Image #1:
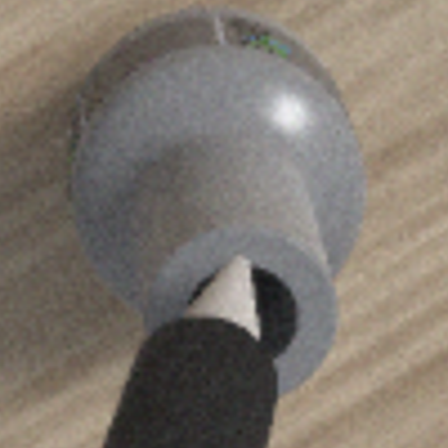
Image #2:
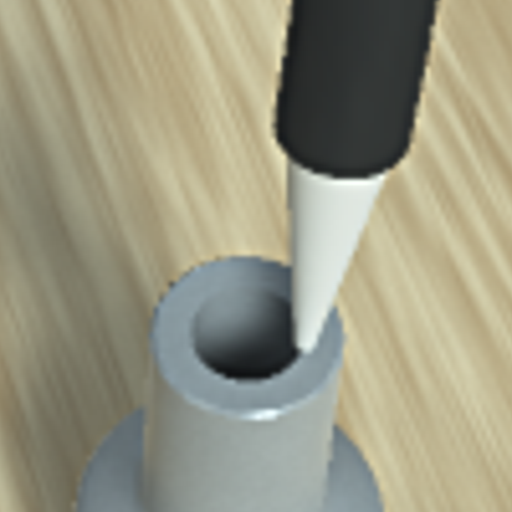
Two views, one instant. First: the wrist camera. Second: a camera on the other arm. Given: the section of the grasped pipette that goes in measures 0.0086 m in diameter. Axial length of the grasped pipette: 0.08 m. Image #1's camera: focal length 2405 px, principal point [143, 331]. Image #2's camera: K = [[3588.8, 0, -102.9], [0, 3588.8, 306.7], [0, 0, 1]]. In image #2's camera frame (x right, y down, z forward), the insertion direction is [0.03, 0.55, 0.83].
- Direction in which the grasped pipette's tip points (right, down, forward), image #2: [-0.03, 0.68, 0.74]
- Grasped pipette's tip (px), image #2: [304, 342]
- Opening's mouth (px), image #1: [241, 318]
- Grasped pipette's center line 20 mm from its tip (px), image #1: [211, 361]
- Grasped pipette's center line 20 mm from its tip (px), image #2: [334, 170]
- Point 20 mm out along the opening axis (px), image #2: [261, 193]
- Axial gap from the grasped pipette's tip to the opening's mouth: 0.3 mm
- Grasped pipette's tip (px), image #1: [238, 266]
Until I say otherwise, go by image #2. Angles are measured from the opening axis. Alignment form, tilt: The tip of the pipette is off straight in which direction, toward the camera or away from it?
The tip is off straight by 10° toward the camera.
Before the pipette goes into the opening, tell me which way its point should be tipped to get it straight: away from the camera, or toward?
Away
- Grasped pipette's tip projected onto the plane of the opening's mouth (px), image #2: [304, 344]
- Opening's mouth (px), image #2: [247, 333]
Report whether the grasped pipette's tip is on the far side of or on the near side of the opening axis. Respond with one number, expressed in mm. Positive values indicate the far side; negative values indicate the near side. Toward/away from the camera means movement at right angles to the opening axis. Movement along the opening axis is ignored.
-0.5
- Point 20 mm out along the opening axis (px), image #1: [260, 421]
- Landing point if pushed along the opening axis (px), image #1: [238, 264]
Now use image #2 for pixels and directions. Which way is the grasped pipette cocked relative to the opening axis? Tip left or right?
Left
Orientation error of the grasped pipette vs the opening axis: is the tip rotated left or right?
Left
